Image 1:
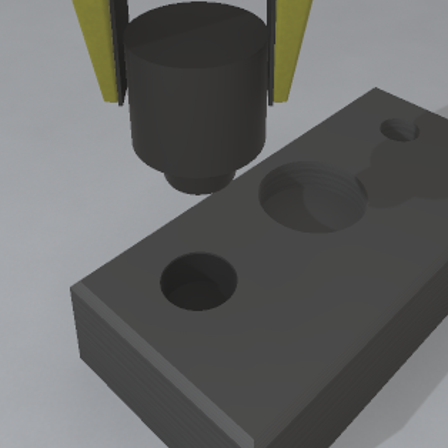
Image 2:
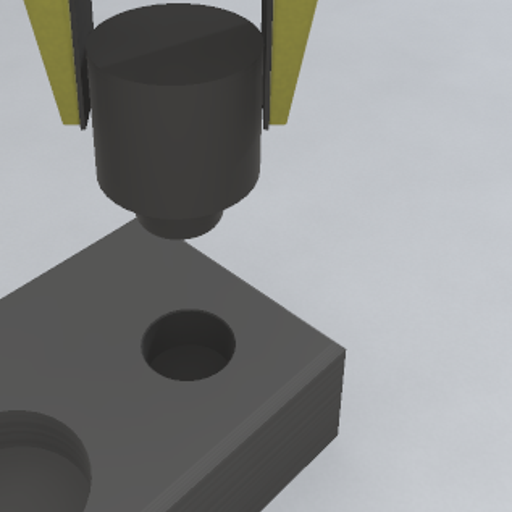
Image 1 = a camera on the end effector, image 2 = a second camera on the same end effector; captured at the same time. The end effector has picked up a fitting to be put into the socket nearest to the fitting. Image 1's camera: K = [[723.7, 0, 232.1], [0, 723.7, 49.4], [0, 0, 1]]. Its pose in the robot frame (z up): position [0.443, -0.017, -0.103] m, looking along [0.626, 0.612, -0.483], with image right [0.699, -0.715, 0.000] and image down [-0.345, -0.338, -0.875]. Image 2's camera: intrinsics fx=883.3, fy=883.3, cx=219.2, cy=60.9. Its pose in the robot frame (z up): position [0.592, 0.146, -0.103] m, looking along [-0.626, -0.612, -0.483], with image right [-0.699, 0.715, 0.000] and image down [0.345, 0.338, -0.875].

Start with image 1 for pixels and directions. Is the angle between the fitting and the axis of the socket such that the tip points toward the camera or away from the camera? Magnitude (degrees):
0°
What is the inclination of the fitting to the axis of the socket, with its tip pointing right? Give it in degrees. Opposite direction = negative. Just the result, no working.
0
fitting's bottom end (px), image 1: (200, 172)
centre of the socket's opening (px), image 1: (198, 280)
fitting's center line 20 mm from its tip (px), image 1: (197, 84)
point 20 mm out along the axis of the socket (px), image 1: (196, 207)
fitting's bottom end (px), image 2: (179, 212)
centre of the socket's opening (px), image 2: (188, 343)
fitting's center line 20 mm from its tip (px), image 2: (176, 104)
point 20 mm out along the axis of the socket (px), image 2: (186, 254)
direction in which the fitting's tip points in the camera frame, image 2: [0.00, 0.88, 0.48]
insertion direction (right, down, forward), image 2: [0.00, 0.88, 0.48]
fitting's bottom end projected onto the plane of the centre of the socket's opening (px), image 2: (183, 343)
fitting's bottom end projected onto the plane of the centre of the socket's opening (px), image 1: (202, 279)
